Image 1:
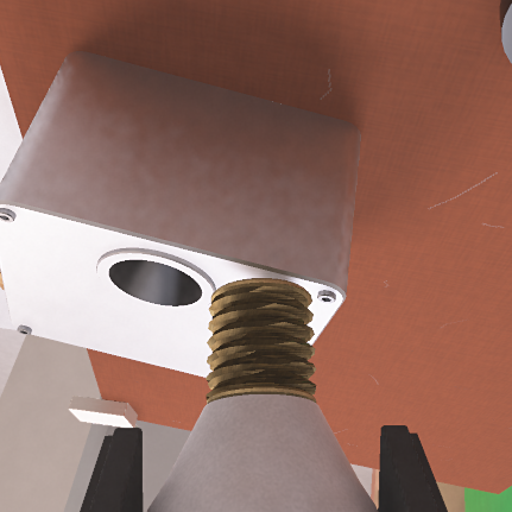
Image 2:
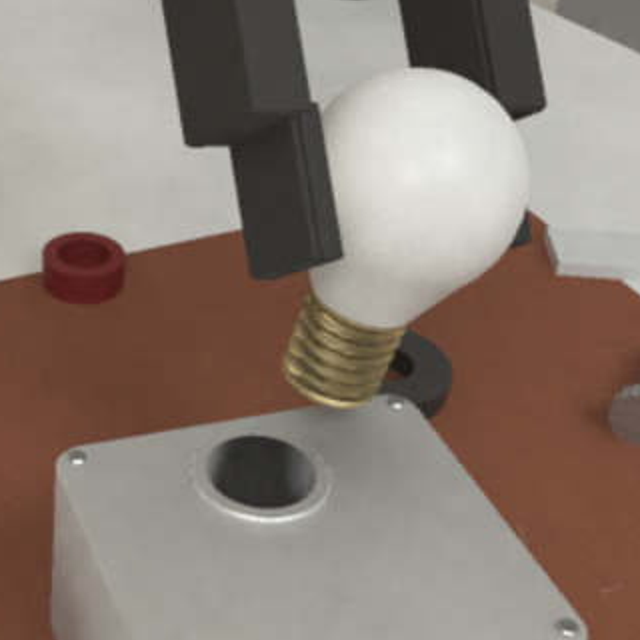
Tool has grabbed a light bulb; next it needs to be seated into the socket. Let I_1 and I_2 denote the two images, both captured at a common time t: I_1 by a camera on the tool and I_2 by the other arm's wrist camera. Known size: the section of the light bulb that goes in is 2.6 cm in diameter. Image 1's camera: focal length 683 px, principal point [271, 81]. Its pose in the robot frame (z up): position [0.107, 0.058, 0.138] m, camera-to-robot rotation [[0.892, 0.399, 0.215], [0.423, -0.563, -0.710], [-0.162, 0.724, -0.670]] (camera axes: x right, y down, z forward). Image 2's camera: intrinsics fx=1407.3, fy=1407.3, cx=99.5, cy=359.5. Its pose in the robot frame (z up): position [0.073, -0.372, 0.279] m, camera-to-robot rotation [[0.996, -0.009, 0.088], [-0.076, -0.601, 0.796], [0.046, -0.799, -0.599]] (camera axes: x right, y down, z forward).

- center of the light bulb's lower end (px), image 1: [260, 296]
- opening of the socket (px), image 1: [155, 284]
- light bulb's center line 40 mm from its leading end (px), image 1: [261, 480]
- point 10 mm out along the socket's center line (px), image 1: [145, 318]
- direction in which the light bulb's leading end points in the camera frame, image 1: [-0.01, -0.78, 0.62]
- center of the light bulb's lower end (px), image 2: [327, 379]
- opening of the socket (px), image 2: [260, 471]
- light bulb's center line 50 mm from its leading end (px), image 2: [397, 212]
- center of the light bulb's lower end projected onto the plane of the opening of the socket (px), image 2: [324, 398]
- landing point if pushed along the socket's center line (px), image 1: [265, 273]
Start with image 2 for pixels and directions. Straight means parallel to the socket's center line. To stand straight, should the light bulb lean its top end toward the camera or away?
toward
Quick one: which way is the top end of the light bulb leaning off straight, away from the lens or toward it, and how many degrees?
Away from the lens, 3°
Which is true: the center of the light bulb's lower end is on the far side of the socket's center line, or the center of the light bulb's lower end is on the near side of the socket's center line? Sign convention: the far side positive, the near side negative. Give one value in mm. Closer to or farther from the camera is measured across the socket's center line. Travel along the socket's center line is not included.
33
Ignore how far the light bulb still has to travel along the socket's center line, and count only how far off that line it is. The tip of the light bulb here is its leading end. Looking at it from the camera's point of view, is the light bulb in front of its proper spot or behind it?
behind
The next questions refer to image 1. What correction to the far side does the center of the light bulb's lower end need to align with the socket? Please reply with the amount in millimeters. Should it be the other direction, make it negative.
21
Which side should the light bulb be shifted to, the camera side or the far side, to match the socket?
The far side, 21 mm.
